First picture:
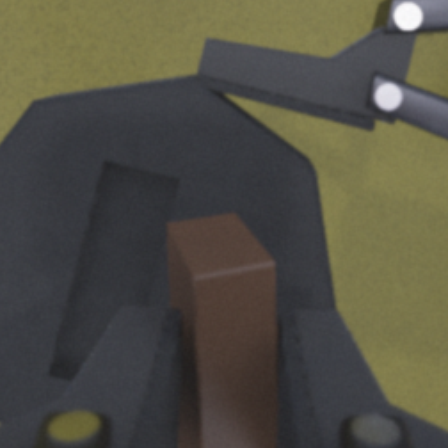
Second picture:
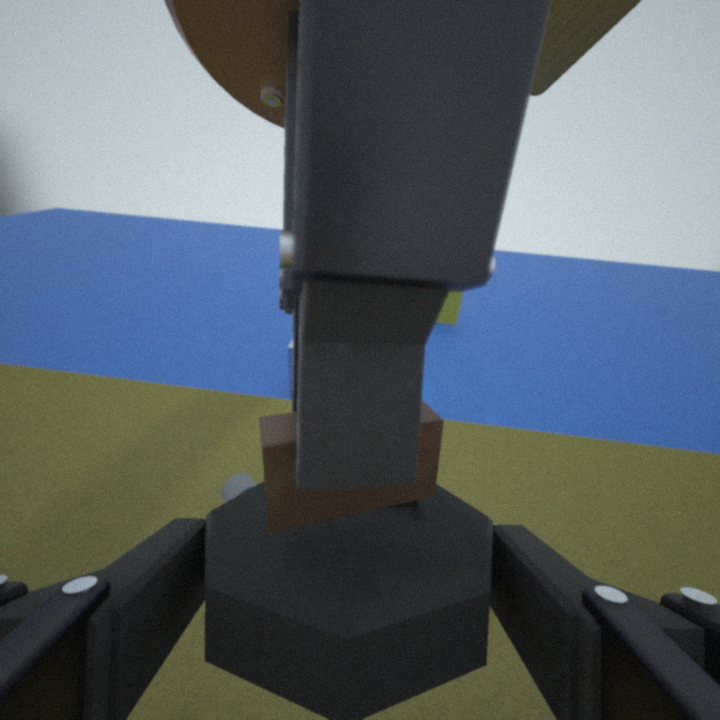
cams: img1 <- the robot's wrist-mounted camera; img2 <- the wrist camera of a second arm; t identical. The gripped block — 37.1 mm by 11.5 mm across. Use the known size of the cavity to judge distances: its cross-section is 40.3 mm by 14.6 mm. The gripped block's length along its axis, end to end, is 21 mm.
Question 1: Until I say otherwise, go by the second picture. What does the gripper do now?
Tilt the gripped block's tail end 17° away from the camera, pivoting on its leading end. Turn it 17° clockwise, as seen from its tail end. Shift the gripped block 0.0178 m away from the camera. Then guide it straight in.
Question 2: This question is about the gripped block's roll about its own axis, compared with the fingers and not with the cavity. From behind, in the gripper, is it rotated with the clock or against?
against
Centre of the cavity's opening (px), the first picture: x=114, y=276
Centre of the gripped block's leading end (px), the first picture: x=205, y=325
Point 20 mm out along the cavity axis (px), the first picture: x=87, y=325
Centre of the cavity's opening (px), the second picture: x=350, y=506
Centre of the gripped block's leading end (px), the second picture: x=350, y=496
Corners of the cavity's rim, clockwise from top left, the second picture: x=284, y=493, x=417, y=496, x=426, y=520, x=272, y=517
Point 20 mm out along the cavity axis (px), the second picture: x=352, y=436
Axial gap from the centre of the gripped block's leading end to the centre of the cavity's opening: 0.0108 m
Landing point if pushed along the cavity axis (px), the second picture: x=349, y=542
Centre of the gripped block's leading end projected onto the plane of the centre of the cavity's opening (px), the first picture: x=208, y=299
